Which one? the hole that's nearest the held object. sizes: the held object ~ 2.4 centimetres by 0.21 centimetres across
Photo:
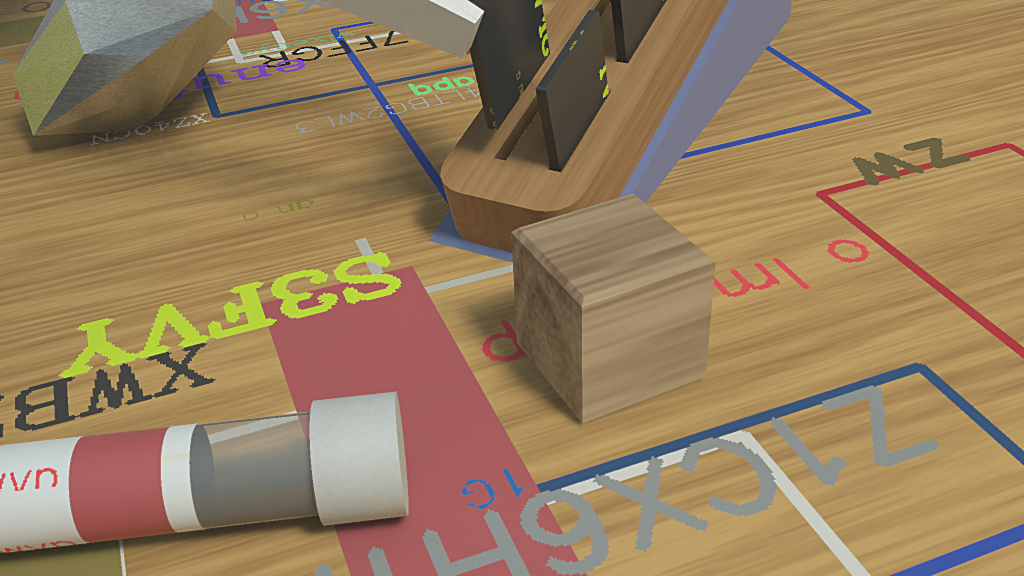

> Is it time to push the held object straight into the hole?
Yes. It's lined up and straight, so slide it straight in.
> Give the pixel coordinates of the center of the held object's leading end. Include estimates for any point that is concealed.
[520, 90]
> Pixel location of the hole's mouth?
[526, 117]
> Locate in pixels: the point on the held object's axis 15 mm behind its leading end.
[507, 26]
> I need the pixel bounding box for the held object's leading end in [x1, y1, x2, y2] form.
[488, 52, 550, 131]
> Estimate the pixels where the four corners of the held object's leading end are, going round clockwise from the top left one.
[541, 52], [550, 54], [497, 131], [488, 129]
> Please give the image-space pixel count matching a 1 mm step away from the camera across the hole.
3.2
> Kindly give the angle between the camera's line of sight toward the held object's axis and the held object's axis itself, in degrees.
52
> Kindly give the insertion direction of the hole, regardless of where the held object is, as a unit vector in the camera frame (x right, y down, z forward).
[0.16, 0.64, 0.75]
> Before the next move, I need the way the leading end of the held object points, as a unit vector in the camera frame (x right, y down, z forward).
[0.16, 0.65, 0.75]
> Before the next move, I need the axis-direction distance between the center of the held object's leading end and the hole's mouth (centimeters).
0.70
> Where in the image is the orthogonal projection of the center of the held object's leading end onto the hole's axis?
[520, 89]
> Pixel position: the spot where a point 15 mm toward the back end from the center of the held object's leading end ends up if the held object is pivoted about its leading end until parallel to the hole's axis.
[507, 26]
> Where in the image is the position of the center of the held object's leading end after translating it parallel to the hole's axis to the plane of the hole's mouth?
[525, 118]
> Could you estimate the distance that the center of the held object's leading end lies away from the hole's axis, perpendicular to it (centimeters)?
0.02
